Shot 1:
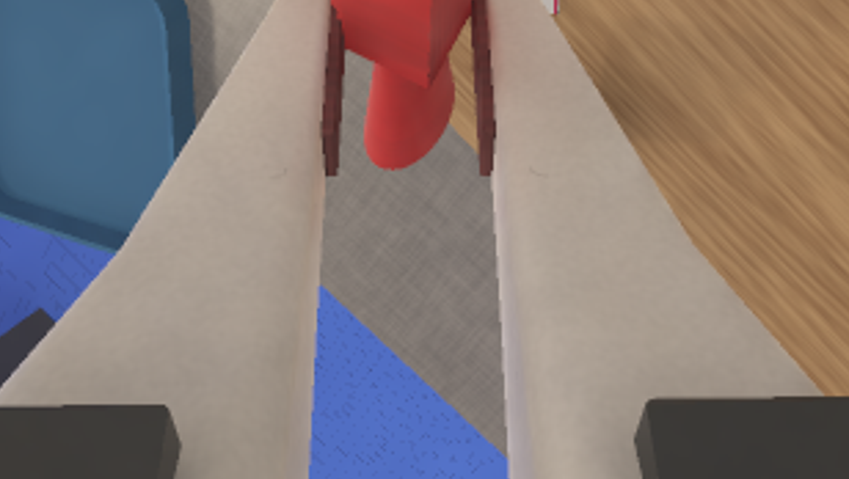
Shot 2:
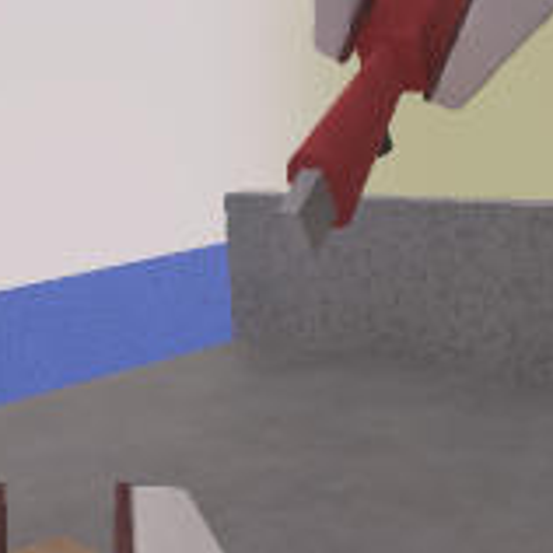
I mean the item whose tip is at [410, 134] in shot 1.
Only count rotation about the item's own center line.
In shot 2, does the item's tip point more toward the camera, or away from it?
Toward
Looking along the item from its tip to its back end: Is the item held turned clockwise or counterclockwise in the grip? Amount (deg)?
Counterclockwise, 28 deg
